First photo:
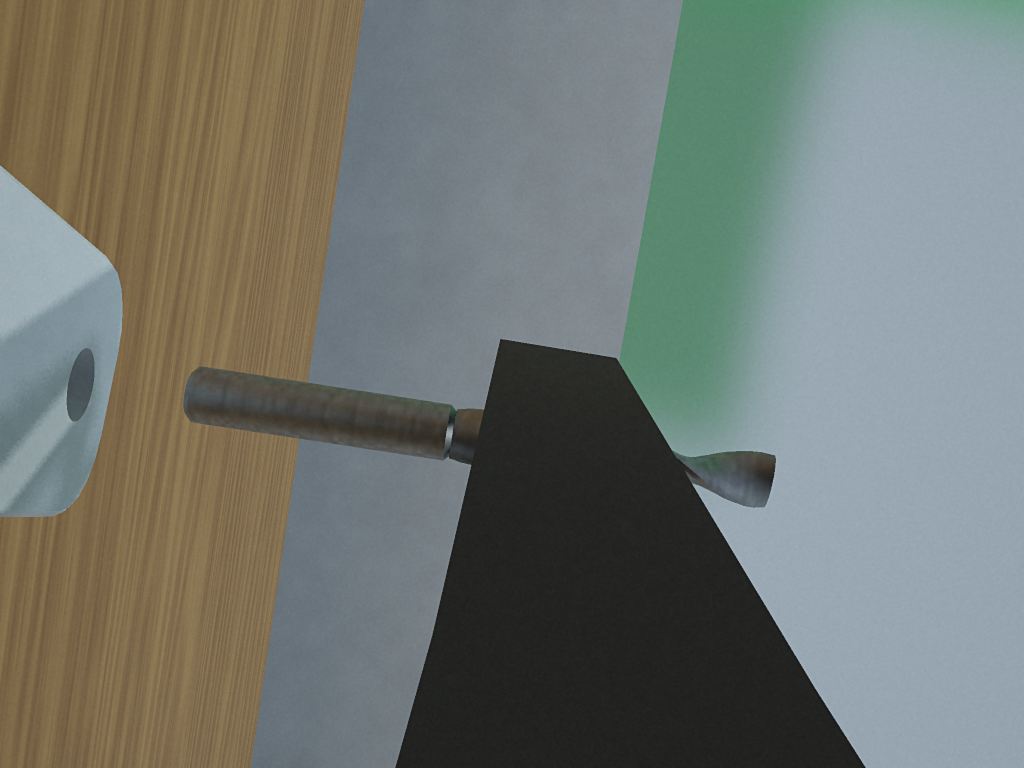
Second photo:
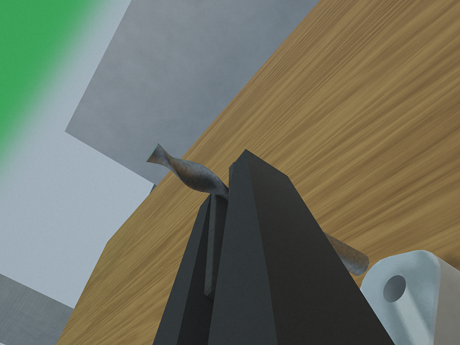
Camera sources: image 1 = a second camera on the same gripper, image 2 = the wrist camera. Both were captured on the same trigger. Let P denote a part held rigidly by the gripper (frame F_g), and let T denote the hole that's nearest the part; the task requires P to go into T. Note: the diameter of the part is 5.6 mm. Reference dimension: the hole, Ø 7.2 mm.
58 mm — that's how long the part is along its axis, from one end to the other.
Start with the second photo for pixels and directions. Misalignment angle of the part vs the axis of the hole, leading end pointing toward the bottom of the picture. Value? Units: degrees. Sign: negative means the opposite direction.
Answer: -3

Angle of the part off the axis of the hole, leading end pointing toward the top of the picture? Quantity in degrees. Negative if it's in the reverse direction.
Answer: 3

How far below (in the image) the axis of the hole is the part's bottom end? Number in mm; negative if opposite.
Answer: -0.6

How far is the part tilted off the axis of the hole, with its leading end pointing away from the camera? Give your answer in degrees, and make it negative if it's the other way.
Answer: 2

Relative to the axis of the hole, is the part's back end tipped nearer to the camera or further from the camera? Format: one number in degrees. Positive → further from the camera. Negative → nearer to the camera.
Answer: -2

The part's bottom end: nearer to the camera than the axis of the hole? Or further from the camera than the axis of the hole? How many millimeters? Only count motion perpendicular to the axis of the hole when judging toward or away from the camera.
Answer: 1.4 mm further

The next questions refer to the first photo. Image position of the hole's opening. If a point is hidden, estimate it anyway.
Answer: (81, 384)

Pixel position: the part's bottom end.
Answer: (191, 393)

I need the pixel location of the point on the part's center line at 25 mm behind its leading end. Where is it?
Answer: (444, 432)

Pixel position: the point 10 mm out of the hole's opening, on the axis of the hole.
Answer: (186, 401)

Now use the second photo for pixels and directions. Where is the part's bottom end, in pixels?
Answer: (362, 266)

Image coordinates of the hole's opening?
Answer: (394, 288)

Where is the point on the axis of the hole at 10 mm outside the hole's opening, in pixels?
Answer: (364, 269)

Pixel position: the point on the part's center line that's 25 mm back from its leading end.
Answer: (279, 221)

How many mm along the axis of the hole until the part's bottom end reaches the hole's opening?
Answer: 10.0 mm

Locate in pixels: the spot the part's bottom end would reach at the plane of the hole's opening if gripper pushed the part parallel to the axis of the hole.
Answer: (392, 284)

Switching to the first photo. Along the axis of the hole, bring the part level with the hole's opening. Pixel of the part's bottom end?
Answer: (86, 377)

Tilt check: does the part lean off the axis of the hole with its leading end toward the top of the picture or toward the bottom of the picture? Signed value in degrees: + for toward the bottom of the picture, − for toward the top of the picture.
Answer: 0
